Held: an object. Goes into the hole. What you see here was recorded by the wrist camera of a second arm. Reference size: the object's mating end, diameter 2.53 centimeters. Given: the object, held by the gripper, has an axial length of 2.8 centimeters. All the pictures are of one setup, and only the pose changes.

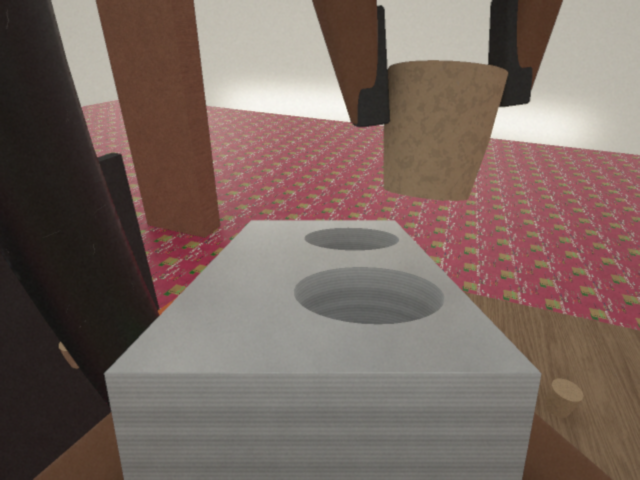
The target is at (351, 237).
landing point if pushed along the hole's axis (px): (421, 239)

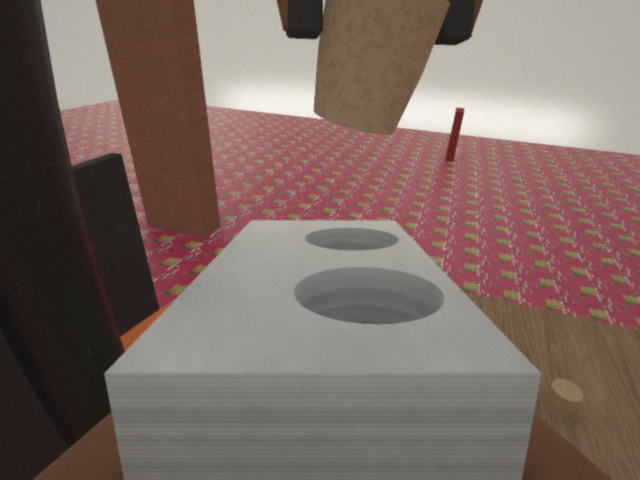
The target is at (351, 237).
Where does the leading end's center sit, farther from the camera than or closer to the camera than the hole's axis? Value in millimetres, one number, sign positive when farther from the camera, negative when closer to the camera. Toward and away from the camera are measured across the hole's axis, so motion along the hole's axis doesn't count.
2.4
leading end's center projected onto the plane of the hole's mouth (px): (351, 235)

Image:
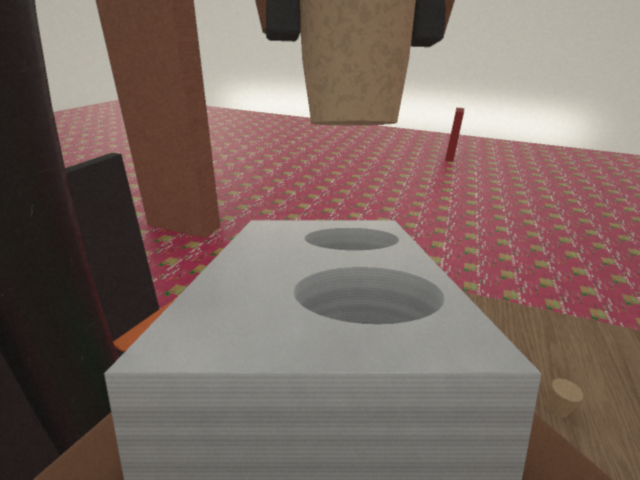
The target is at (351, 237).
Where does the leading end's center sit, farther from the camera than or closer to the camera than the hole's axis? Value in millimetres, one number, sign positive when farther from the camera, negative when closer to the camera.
0.0
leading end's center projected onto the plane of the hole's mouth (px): (351, 237)

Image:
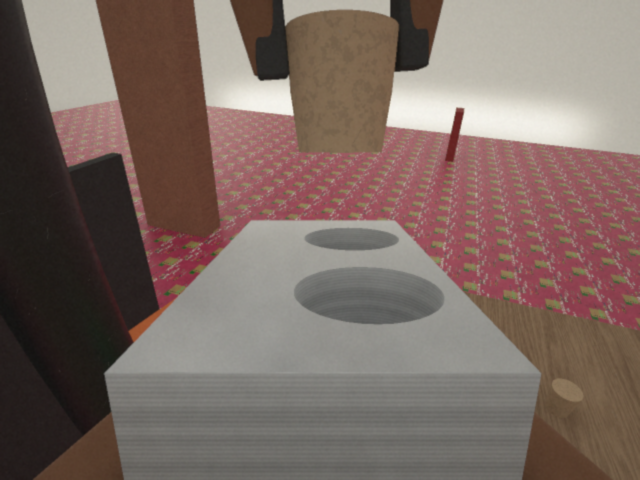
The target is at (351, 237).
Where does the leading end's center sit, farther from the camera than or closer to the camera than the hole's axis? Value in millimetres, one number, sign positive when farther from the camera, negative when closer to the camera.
1.9
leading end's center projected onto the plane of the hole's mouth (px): (339, 235)

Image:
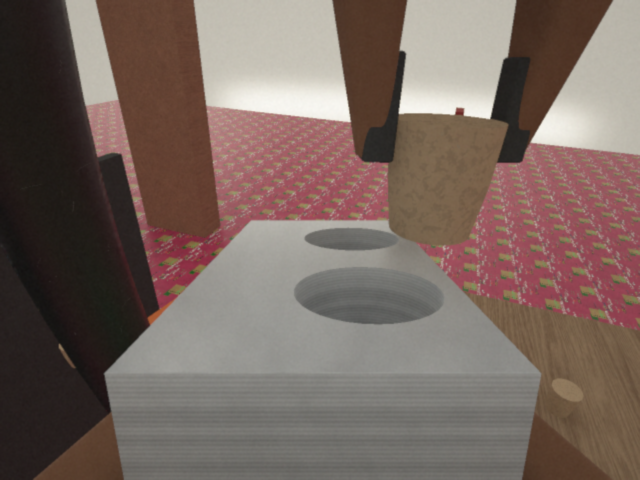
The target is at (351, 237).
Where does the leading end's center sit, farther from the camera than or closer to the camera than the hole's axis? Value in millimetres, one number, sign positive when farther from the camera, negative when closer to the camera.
5.3
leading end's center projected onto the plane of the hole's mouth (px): (427, 236)

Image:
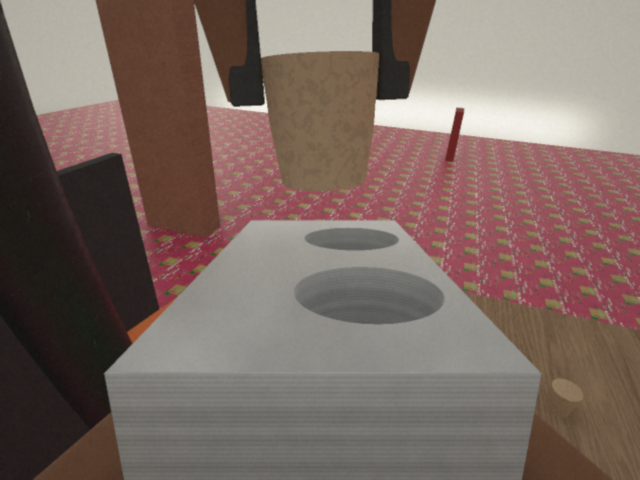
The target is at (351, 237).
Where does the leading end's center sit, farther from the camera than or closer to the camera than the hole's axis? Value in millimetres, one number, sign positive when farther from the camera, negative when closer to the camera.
-0.9
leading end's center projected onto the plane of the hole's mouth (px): (324, 238)

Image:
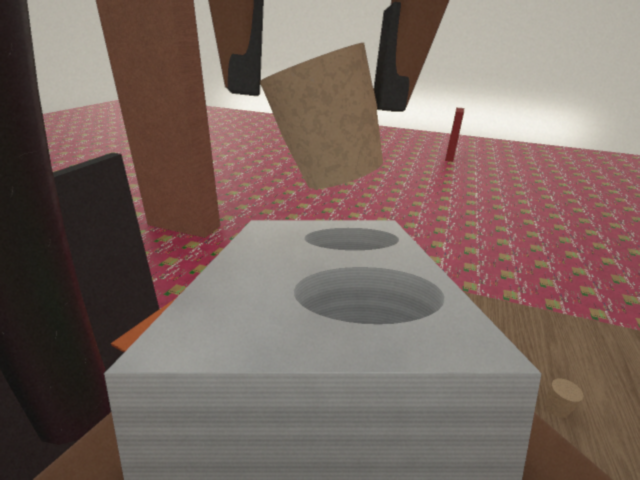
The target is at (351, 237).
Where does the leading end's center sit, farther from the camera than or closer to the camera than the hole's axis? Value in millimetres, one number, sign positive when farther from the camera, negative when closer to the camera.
5.6
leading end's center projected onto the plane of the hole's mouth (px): (343, 232)

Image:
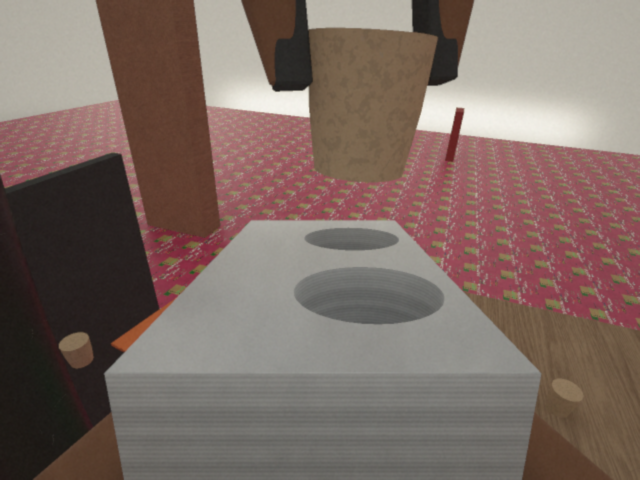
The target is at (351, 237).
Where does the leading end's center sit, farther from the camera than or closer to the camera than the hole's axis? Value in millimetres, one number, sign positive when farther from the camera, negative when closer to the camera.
-5.8
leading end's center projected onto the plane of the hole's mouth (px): (356, 243)
